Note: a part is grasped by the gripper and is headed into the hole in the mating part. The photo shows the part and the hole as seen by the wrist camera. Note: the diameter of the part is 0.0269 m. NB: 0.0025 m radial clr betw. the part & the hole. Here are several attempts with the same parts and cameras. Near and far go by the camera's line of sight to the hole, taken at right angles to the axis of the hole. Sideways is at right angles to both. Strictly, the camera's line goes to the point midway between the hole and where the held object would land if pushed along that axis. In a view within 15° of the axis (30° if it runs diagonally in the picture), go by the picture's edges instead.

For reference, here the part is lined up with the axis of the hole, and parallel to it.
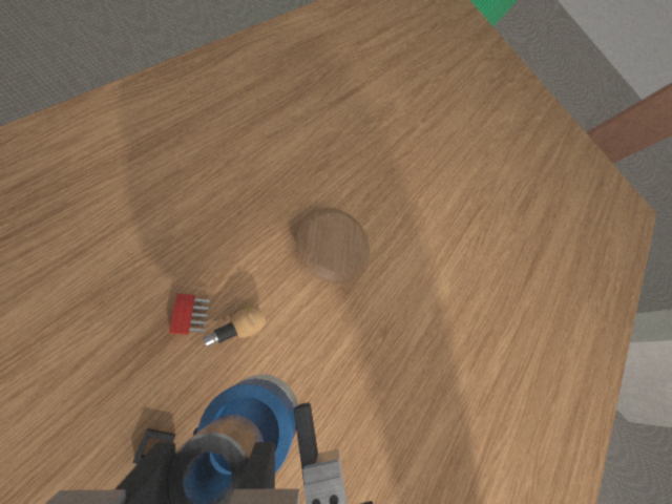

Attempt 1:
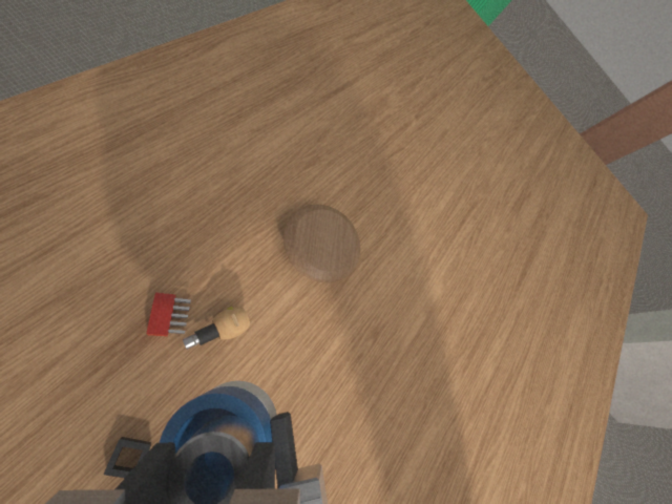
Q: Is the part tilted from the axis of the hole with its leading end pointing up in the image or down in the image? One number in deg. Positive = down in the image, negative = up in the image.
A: 1
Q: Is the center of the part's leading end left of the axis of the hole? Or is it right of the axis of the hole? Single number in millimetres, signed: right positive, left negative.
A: 6
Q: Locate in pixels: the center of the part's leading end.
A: (225, 452)

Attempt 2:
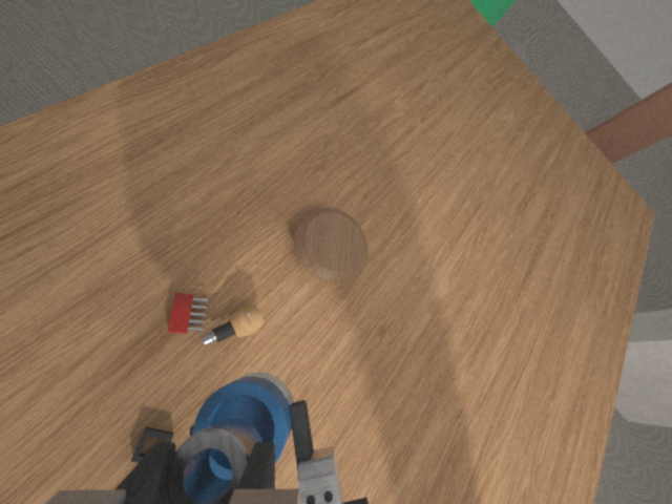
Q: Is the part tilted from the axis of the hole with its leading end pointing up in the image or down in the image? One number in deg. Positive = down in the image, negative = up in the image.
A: 6
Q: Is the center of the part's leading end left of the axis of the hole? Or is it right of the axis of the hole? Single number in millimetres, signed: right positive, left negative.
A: 2
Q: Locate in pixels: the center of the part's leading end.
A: (229, 456)

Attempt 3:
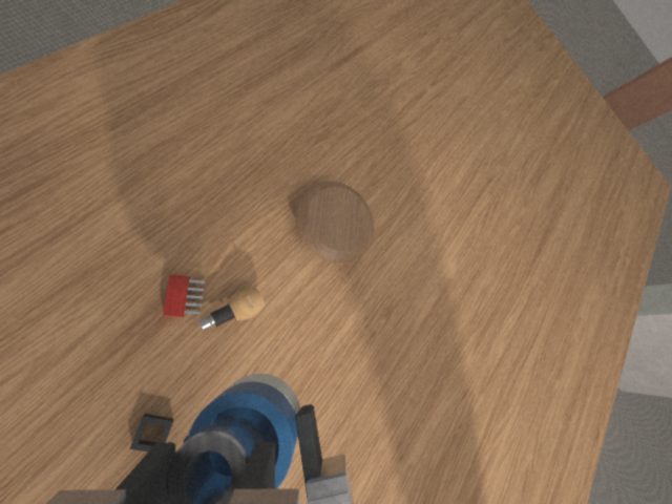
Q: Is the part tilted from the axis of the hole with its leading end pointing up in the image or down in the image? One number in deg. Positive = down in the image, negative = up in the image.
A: 7
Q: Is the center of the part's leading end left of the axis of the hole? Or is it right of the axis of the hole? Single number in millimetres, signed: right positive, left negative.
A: -3
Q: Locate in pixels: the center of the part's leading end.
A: (230, 453)

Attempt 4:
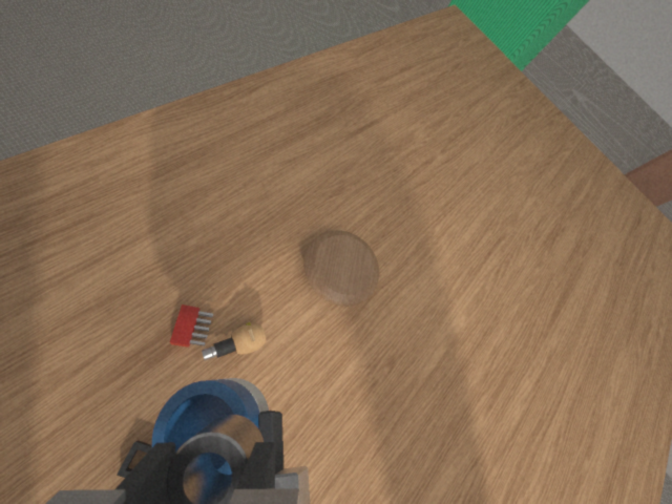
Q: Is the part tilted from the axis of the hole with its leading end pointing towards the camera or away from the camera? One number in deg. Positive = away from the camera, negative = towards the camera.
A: 1
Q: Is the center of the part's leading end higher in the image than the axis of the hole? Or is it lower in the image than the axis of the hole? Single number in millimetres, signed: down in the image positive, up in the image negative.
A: 11
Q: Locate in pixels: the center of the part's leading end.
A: (230, 452)

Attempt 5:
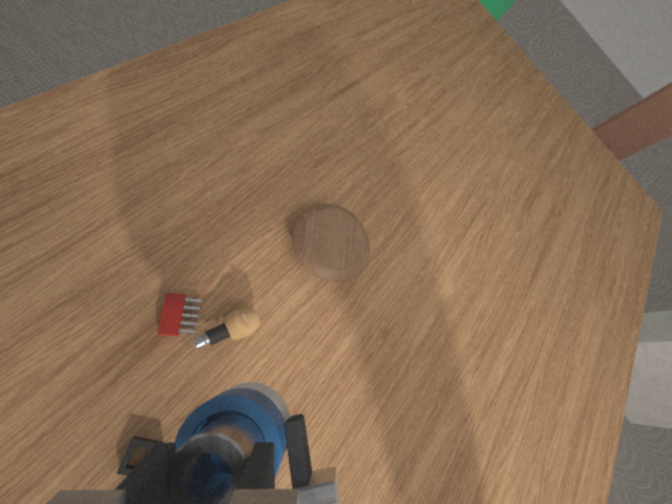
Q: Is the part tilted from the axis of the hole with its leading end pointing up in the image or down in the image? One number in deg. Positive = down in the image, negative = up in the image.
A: 0
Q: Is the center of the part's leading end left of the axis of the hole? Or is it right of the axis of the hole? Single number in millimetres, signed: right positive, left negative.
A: 2
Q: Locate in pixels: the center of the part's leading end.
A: (230, 451)

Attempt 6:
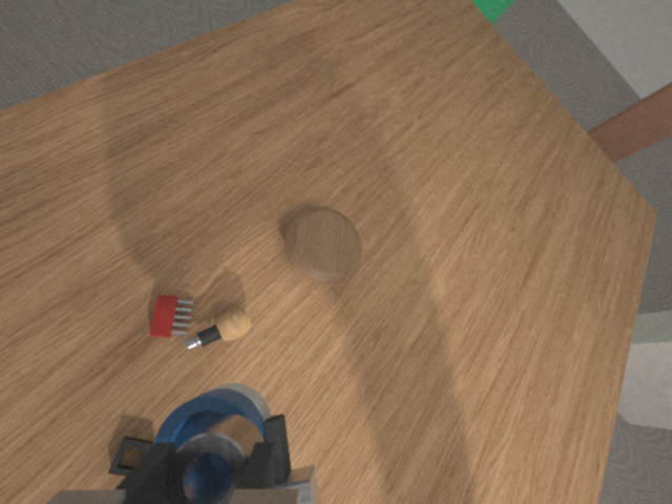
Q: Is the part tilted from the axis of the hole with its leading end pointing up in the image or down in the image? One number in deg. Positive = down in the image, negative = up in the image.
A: 0
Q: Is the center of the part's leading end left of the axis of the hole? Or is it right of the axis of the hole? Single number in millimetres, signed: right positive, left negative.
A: 12
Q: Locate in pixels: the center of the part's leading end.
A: (229, 452)

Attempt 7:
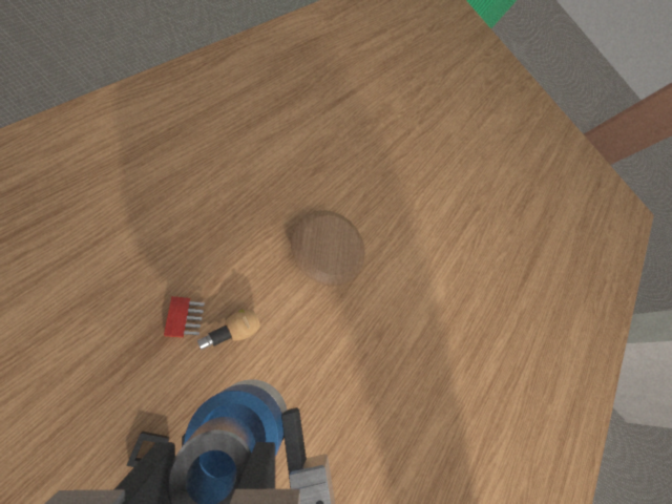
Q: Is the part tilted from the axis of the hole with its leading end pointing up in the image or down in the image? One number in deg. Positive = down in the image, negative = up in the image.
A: 3
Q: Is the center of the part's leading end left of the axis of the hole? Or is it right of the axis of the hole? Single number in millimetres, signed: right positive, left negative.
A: 3
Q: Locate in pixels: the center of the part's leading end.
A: (220, 454)
